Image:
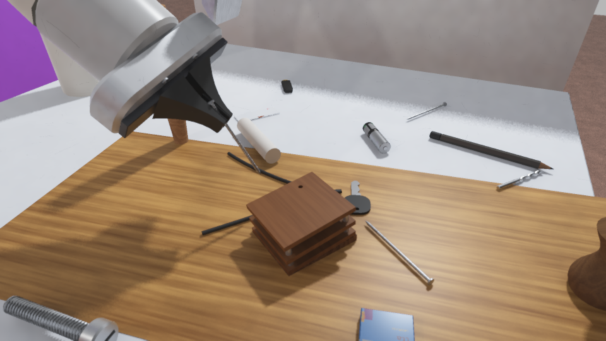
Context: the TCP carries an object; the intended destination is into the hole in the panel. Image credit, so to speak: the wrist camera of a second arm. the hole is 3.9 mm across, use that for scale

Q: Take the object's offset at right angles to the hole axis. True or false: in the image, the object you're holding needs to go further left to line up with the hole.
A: False
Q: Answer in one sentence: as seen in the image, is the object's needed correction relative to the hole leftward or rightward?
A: Its needed correction is rightward.
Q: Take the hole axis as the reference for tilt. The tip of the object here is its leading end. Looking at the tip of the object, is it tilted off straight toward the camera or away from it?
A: Toward
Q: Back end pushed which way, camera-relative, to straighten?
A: Toward the camera.
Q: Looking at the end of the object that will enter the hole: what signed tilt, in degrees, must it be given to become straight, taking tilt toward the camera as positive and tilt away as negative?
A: -6.6°
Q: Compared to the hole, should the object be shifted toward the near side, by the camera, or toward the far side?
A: Toward the near side, 23.7 mm.
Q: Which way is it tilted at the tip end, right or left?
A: right
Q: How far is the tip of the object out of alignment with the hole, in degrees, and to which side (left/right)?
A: 20.9 degrees, right
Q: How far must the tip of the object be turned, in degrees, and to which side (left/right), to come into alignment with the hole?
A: 20.9 degrees, left
